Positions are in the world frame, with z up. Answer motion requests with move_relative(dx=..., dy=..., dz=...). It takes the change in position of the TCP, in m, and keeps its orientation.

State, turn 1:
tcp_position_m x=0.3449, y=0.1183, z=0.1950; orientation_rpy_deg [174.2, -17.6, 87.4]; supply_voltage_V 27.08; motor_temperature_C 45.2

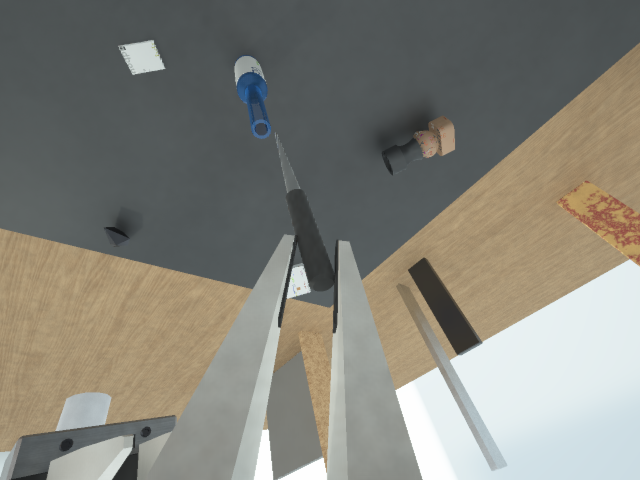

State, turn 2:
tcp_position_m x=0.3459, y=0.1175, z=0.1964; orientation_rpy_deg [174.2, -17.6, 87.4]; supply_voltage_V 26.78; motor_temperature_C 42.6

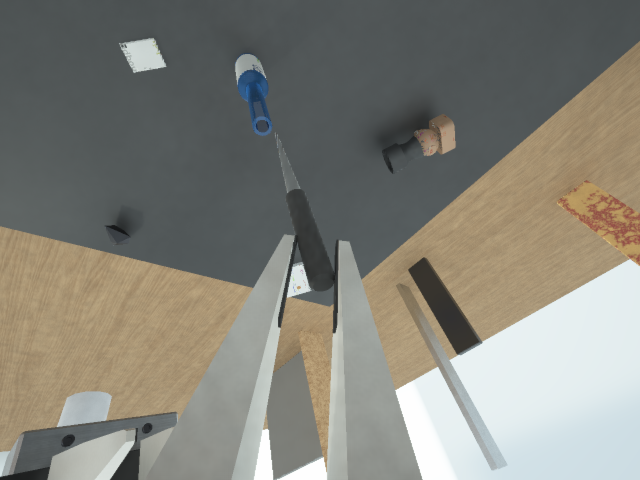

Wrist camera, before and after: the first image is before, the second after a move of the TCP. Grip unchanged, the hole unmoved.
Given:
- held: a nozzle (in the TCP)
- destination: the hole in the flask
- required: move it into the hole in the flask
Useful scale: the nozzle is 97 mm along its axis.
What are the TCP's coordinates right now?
x=0.3459, y=0.1175, z=0.1964

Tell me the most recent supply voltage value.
26.78 V

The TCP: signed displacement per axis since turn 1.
x=0.0010, y=-0.0008, z=0.0014

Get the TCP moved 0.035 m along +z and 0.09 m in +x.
move_relative(dx=0.0900, dy=0.0000, dz=0.0350)
